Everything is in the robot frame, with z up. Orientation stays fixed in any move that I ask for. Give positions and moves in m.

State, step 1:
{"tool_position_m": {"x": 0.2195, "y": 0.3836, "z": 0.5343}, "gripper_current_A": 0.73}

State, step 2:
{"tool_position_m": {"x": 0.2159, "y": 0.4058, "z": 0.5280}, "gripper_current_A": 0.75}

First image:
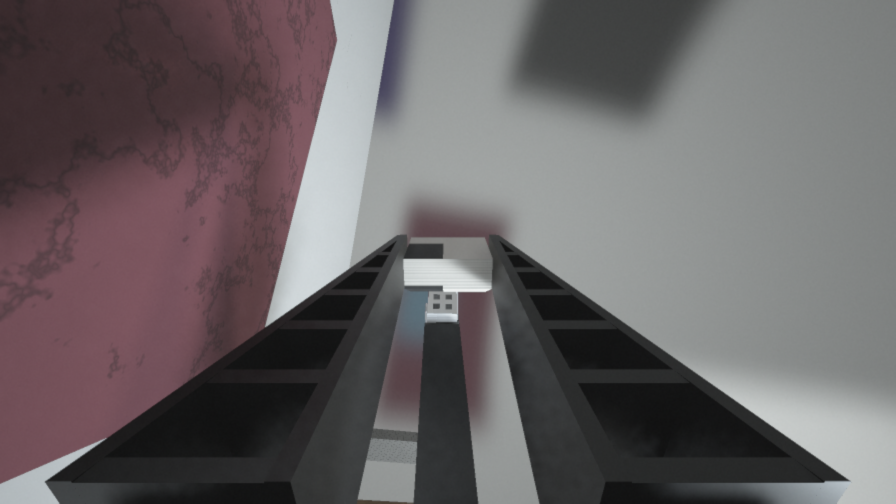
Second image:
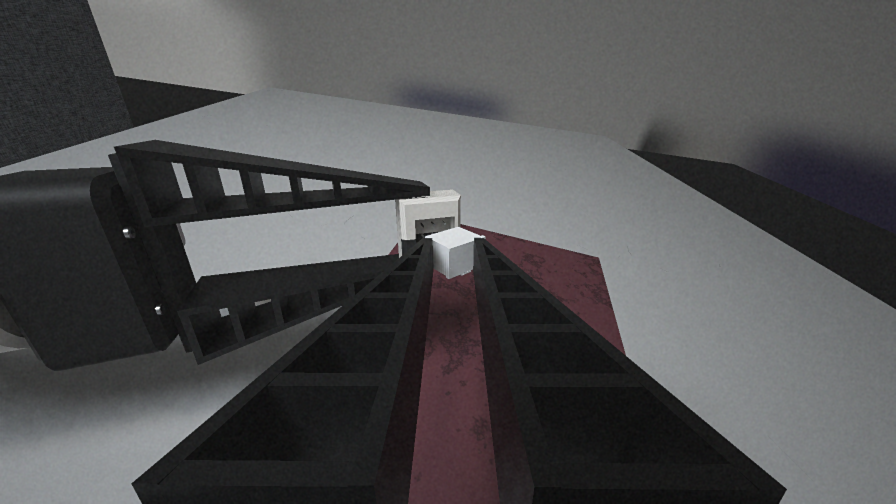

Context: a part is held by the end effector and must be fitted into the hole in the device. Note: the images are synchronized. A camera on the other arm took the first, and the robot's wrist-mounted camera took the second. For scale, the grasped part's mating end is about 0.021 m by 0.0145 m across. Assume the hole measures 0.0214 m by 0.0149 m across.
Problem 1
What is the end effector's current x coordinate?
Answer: 0.2159

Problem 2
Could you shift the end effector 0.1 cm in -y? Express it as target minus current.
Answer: {"x": 0.0000, "y": -0.0010, "z": 0.0000}
